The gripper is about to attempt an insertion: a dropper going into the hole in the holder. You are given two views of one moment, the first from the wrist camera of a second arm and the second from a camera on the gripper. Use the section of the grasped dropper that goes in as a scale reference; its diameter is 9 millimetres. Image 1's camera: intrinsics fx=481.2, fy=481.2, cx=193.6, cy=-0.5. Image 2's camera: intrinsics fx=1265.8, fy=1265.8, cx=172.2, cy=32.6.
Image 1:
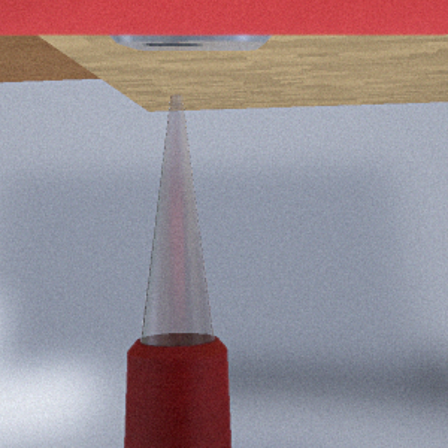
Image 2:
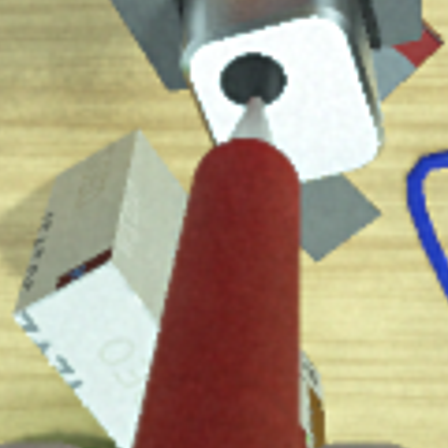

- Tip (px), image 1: (176, 96)
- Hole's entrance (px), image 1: (172, 44)
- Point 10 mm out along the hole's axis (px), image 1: (172, 110)
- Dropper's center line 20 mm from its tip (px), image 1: (177, 246)
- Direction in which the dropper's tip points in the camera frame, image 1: [-0.02, -0.89, 0.46]
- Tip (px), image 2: (255, 102)
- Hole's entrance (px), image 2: (253, 80)
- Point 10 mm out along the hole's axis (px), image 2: (254, 123)
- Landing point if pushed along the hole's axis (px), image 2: (254, 69)
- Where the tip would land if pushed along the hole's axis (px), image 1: (176, 44)
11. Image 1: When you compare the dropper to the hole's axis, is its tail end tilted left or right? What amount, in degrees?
1 degree right
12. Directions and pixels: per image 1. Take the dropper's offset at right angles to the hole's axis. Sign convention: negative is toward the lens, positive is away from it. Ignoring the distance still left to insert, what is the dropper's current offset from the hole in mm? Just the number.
-1.9
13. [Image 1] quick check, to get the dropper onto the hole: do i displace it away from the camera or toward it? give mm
away from the camera, 1.9 mm
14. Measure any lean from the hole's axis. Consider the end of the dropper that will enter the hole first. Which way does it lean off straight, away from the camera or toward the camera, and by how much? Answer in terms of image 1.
Away from the camera, 19°
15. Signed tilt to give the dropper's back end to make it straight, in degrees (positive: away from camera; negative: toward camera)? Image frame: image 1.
+19°
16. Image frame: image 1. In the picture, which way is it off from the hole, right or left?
right
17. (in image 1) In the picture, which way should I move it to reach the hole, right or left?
left
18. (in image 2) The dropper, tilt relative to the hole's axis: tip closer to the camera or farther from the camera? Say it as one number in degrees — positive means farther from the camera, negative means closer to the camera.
18
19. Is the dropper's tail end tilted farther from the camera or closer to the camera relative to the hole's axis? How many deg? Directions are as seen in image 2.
18 degrees closer
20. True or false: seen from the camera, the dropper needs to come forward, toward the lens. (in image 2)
False
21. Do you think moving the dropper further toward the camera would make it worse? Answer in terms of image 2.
Yes
